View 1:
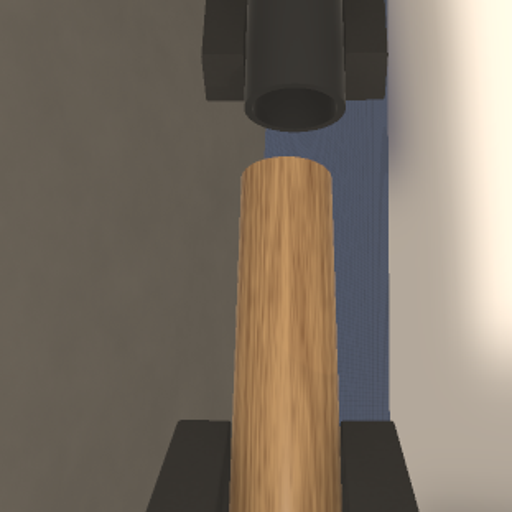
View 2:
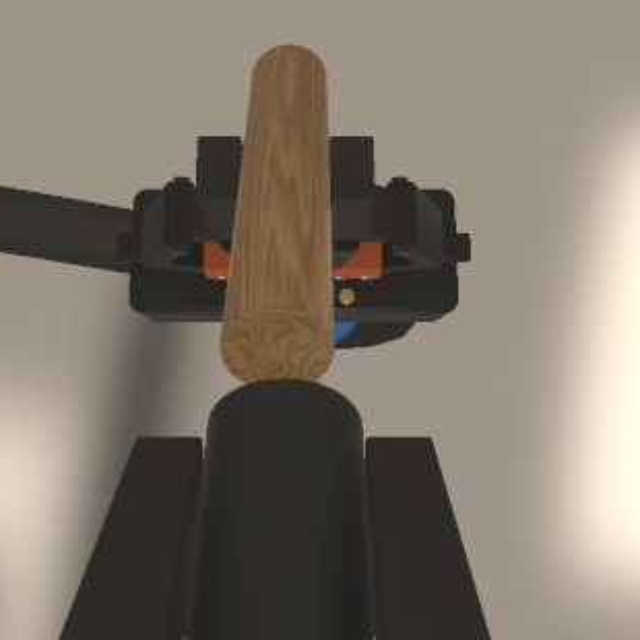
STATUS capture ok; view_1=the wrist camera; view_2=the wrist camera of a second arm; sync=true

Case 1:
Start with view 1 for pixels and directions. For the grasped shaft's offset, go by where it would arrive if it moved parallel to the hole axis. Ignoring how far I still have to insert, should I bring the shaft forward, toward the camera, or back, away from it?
I should bring it back.
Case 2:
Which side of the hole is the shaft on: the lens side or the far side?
the lens side
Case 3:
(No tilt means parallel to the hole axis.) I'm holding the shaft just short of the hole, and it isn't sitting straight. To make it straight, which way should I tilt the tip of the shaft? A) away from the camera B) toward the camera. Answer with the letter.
B
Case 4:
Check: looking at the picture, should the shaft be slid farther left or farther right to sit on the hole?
Farther right
